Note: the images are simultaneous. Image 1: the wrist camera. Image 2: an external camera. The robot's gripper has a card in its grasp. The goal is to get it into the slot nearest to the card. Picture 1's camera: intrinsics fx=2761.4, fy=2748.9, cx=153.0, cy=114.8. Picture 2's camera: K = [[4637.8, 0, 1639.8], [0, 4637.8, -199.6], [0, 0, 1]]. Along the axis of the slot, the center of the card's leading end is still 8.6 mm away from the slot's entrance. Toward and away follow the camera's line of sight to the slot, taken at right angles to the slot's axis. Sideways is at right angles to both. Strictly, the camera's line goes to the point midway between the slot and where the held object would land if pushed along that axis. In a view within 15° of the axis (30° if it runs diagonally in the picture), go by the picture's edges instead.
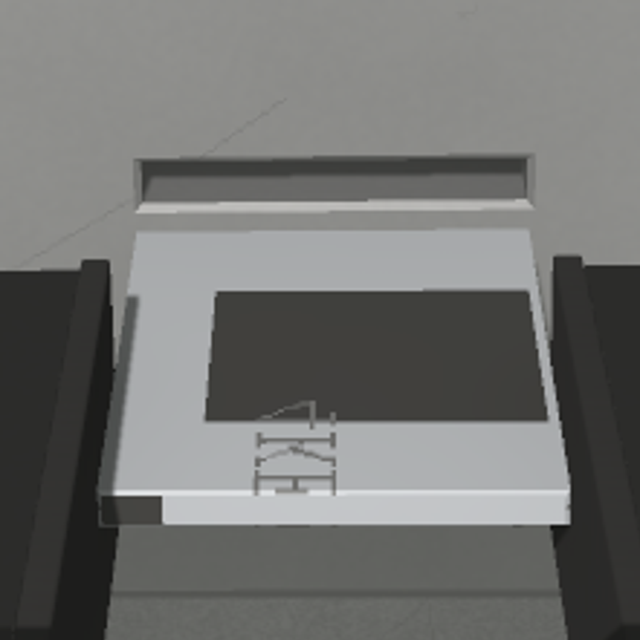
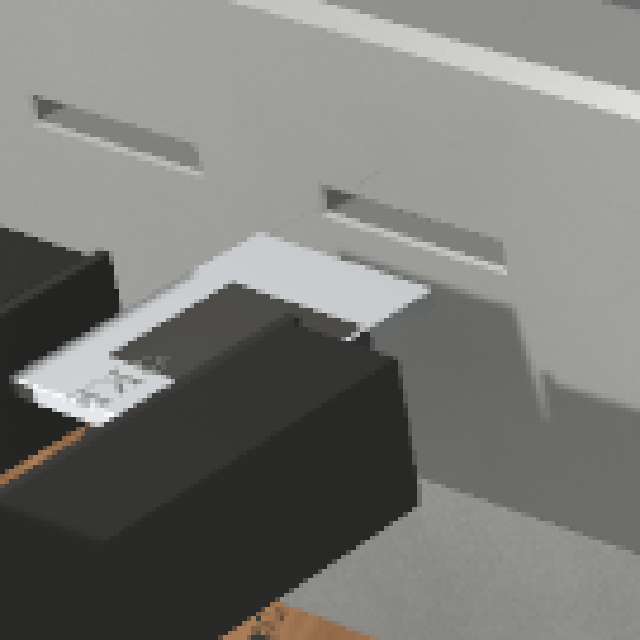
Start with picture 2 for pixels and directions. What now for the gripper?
It's lined up and straight, so guide it straight in.
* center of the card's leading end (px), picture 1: (332, 244)
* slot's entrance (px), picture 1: (333, 183)
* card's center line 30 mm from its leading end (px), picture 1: (332, 489)
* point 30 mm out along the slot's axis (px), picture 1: (335, 404)
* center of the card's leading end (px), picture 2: (348, 268)
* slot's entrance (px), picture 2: (411, 228)
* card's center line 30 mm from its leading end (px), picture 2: (114, 408)
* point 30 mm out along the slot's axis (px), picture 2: (184, 364)
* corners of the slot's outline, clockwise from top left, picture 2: (320, 188), (499, 244), (503, 270), (324, 213)
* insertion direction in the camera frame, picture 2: [0.52, -0.36, 0.78]
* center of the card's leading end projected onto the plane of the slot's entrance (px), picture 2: (410, 231)
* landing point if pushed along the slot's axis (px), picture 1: (331, 188)
